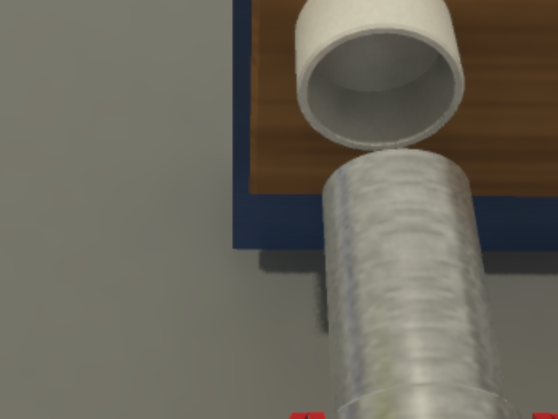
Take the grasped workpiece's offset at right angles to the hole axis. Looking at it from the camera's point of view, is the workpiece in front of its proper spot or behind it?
behind
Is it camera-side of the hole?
No.
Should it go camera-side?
Yes.
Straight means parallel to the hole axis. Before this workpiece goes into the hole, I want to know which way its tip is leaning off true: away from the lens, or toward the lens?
Toward the lens
